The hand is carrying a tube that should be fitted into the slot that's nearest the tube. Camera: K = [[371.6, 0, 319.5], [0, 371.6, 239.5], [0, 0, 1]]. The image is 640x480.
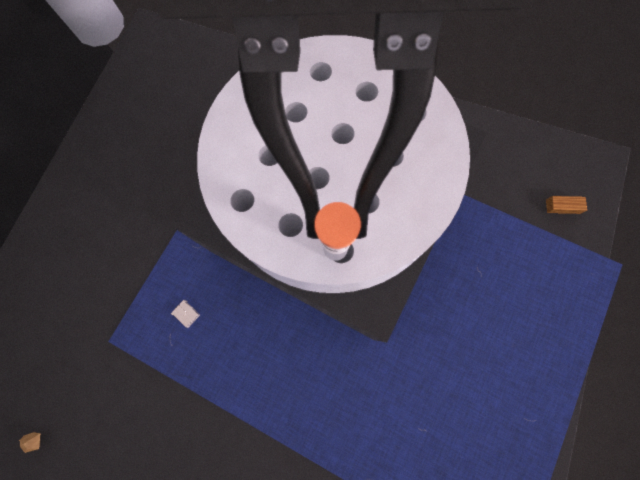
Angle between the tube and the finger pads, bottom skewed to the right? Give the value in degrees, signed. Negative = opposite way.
-1
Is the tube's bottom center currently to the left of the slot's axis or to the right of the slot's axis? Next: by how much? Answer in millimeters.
3.8 mm left
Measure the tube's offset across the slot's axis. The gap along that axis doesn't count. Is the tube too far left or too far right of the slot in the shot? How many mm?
Left, 3.8 mm
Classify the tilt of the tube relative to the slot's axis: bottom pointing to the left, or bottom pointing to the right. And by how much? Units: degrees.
0 deg
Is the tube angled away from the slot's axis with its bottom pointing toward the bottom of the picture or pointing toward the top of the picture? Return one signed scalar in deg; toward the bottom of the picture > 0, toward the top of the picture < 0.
-6
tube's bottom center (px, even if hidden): (335, 249)
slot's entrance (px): (341, 250)
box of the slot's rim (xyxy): [328, 238, 354, 263]
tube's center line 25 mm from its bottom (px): (335, 244)
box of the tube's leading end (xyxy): [324, 238, 346, 259]
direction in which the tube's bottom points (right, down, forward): [0.03, 0.13, 0.99]
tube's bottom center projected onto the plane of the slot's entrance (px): (335, 249)
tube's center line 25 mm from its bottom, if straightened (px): (335, 239)
